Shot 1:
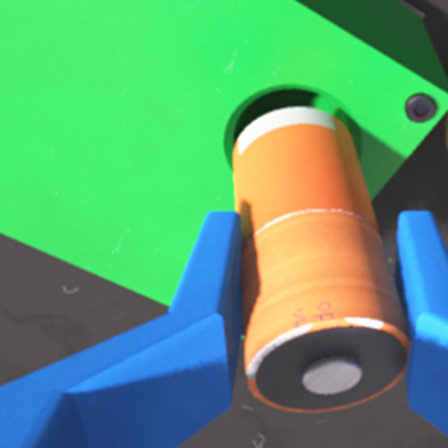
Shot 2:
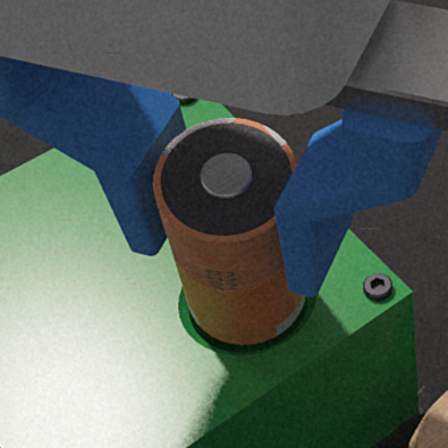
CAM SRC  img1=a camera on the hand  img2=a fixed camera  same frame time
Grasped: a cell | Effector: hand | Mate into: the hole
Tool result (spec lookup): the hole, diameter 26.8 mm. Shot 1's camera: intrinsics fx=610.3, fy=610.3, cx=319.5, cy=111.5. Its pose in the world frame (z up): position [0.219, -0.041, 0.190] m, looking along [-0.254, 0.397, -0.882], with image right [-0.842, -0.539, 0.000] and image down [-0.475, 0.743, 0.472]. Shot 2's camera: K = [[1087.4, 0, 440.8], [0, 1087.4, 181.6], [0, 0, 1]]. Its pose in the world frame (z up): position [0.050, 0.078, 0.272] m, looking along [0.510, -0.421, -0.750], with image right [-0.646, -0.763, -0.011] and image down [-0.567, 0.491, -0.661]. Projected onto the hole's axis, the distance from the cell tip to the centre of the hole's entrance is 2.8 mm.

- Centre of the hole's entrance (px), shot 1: (293, 146)
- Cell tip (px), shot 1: (293, 154)
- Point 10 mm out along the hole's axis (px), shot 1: (291, 172)
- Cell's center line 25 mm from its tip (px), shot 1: (309, 243)
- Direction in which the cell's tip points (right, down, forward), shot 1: [-0.15, -0.61, 0.78]
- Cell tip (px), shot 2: (247, 289)
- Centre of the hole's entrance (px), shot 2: (247, 296)
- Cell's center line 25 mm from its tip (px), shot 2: (237, 239)
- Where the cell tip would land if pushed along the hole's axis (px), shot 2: (248, 297)
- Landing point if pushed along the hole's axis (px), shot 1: (294, 147)
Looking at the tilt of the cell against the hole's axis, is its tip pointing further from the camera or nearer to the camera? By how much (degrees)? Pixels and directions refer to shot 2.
13° further
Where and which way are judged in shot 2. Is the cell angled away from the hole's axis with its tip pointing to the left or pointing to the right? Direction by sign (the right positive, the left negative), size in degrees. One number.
-1
